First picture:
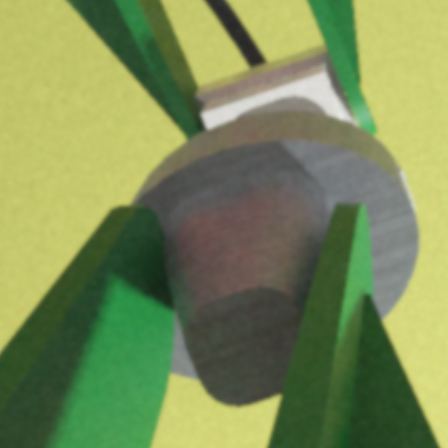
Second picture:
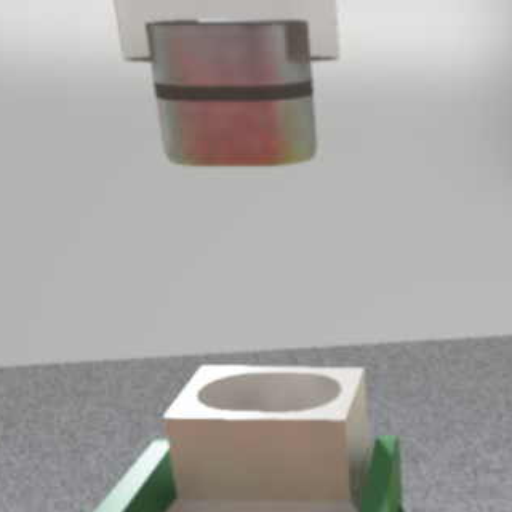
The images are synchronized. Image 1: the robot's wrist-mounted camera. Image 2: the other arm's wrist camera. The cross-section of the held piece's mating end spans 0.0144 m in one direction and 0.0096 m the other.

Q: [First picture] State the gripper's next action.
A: It's lined up and straight, so push it straight in.
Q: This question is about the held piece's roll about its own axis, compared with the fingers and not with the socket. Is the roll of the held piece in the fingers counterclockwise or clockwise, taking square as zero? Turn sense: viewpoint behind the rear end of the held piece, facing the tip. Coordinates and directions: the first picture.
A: Counterclockwise
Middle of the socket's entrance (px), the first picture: (279, 137)
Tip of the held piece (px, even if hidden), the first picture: (274, 169)
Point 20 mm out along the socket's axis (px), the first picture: (276, 165)
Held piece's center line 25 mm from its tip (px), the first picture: (267, 216)
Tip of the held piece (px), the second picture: (242, 157)
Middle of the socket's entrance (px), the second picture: (269, 391)
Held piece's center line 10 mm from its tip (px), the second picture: (229, 42)
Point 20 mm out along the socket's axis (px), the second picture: (248, 202)
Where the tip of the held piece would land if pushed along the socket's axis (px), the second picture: (268, 392)
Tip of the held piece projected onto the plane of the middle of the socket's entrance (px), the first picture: (278, 135)
